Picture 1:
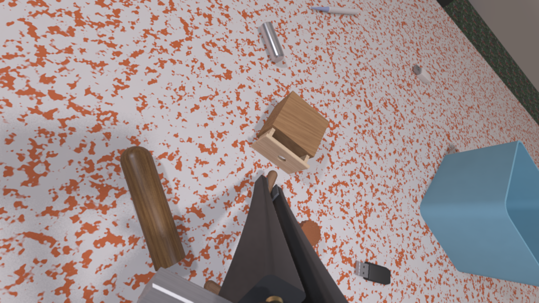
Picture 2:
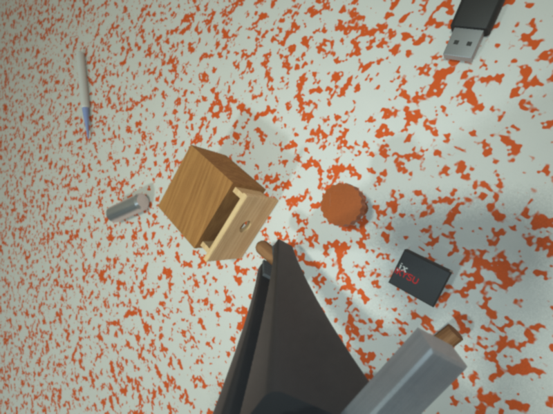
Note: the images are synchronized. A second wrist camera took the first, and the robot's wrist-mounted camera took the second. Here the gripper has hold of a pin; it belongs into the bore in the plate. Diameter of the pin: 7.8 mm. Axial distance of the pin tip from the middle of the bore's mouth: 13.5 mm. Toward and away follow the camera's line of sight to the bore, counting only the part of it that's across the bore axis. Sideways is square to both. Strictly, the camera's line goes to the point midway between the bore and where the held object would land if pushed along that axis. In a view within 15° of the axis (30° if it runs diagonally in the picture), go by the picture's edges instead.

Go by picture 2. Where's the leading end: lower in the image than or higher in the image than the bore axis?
lower
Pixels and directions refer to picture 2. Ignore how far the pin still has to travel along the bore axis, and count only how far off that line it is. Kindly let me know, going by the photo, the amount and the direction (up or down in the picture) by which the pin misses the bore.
Down, 1.7 mm
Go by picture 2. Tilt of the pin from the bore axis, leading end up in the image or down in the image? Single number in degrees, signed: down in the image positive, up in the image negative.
4.0
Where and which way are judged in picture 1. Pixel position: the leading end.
(274, 170)
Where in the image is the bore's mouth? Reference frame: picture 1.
(281, 158)
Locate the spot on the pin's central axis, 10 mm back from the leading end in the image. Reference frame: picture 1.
(269, 181)
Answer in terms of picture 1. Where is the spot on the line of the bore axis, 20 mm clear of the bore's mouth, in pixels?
(270, 178)
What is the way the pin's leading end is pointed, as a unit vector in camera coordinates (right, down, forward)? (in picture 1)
[0.38, -0.82, 0.43]
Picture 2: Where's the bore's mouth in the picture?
(245, 226)
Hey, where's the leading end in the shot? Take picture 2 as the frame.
(257, 243)
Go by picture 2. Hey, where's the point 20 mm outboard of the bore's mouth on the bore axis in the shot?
(268, 249)
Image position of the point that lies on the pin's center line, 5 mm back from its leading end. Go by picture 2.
(264, 249)
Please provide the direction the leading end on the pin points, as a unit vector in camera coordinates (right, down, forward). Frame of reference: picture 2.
[-0.71, -0.52, 0.48]
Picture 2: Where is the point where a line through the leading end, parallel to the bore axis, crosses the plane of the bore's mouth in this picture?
(242, 228)
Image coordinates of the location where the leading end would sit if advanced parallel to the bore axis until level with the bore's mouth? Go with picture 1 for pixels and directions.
(281, 157)
